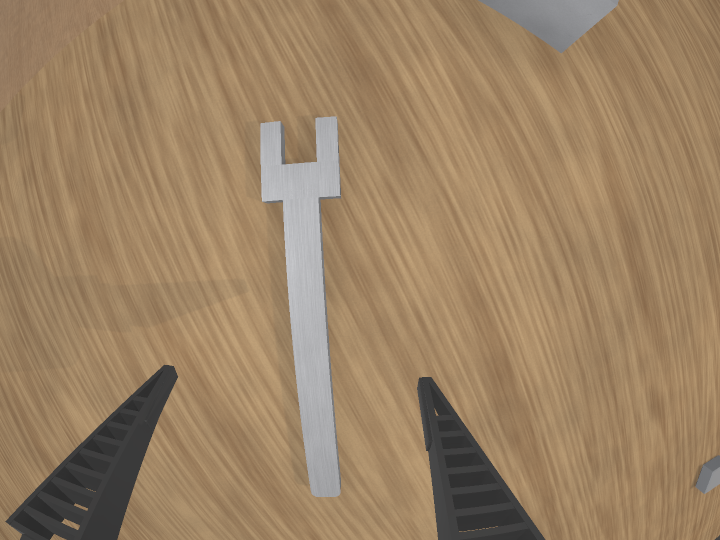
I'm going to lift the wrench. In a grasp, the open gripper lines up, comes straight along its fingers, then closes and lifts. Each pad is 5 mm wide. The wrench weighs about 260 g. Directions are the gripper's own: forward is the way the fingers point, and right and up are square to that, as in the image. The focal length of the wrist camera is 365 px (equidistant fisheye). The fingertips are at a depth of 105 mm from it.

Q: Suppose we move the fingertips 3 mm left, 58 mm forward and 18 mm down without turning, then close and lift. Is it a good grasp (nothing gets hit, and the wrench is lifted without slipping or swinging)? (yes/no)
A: yes

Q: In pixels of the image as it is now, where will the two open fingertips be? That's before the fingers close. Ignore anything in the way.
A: (227, 311) and (391, 315)

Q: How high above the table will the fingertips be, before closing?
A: 7 mm
